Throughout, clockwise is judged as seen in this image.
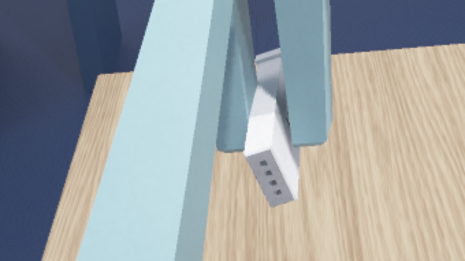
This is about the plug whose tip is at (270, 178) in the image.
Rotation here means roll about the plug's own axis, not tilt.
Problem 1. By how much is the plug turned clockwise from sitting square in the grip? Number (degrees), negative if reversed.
-12.6

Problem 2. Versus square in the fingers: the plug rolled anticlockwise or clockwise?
anticlockwise

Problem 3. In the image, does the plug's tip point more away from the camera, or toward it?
toward
